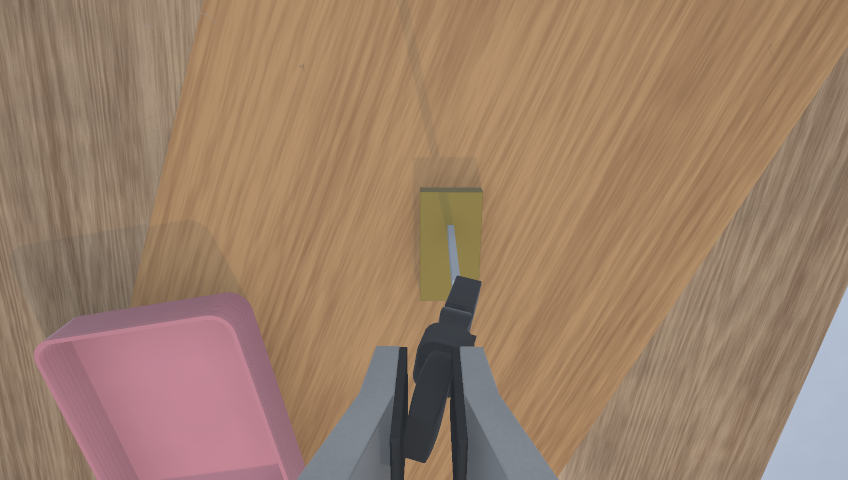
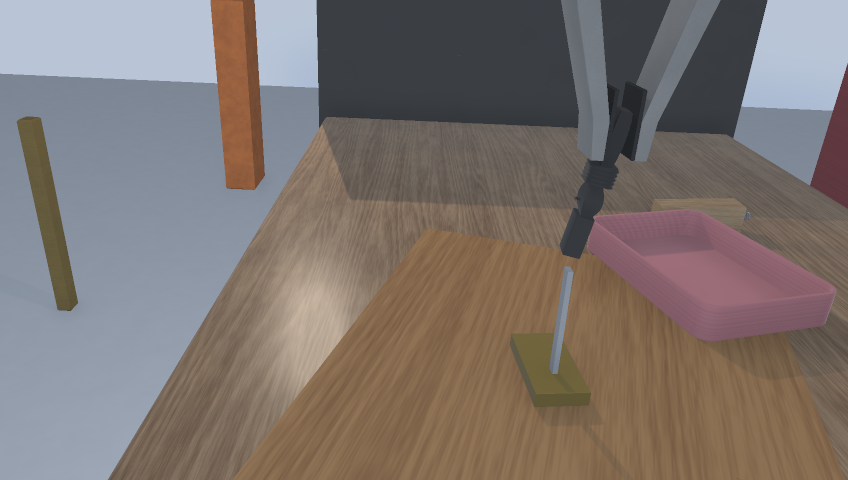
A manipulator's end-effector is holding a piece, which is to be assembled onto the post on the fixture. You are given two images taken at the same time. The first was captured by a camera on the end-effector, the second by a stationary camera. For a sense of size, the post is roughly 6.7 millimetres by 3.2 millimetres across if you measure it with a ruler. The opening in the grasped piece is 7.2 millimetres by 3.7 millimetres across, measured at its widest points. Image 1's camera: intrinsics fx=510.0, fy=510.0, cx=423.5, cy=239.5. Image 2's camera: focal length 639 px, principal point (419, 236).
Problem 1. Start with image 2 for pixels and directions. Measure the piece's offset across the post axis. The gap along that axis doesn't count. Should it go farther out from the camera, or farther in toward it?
Farther out from the camera, 5 mm.
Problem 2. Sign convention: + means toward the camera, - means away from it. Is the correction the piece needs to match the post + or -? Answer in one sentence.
The correction is -.
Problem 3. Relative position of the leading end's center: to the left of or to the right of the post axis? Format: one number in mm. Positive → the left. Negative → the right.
1
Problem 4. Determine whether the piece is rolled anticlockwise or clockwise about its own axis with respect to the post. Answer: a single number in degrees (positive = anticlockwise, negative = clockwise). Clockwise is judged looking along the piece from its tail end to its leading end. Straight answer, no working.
-9
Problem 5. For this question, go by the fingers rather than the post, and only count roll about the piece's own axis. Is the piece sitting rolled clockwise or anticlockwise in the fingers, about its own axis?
Clockwise
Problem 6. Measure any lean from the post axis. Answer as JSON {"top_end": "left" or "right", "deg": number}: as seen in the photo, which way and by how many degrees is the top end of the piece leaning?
{"top_end": "right", "deg": 11}
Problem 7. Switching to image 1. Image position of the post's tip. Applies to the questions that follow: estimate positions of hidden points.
(456, 288)
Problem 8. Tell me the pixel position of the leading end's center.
(465, 293)
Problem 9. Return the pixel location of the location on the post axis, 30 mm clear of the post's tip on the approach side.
(460, 326)
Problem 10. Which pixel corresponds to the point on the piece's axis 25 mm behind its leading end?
(455, 324)
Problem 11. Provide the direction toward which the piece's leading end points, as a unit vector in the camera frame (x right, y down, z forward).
[0.22, -0.32, 0.92]
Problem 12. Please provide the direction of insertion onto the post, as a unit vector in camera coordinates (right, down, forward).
[0.01, -0.35, 0.94]
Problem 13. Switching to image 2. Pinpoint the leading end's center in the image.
(569, 252)
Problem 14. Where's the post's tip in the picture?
(569, 269)
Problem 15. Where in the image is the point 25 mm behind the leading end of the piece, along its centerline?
(585, 211)
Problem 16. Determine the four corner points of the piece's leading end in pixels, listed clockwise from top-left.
(559, 244), (575, 249), (579, 259), (562, 254)
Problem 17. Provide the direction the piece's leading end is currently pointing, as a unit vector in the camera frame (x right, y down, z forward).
[-0.24, 0.88, 0.40]
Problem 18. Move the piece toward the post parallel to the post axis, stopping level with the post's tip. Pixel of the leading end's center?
(566, 272)
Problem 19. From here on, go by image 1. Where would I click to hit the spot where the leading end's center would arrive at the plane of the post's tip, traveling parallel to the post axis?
(463, 279)
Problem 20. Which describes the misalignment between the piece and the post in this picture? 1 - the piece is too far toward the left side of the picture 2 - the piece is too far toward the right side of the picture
2
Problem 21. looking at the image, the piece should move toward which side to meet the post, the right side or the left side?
the left side
